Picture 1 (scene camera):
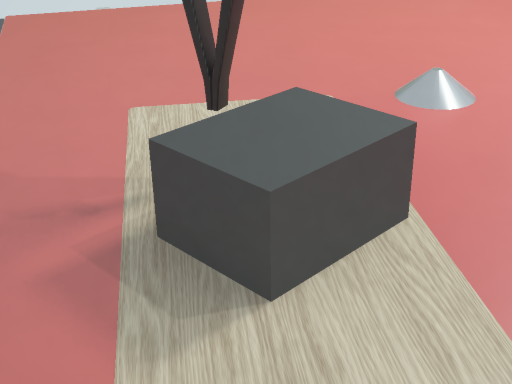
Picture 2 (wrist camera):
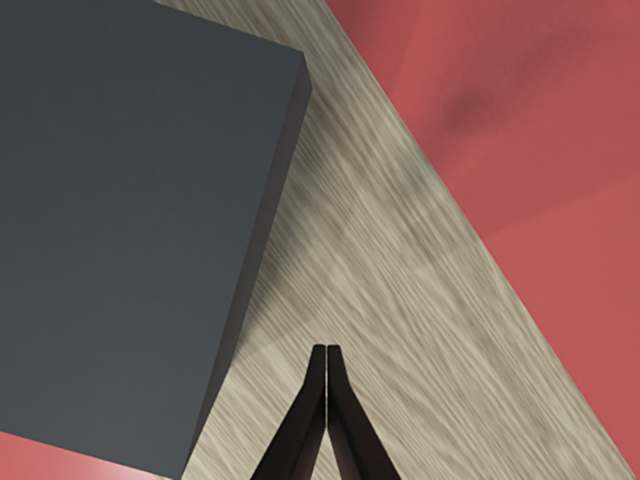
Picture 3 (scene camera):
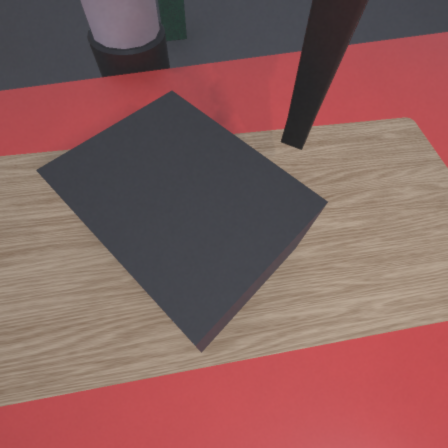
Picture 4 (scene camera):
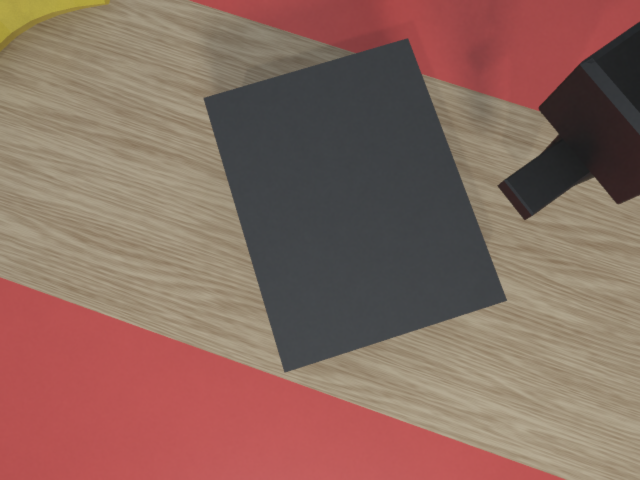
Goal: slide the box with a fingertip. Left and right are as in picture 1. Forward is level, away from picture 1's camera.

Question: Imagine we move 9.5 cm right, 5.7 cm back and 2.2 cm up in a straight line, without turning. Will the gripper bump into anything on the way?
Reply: Yes.
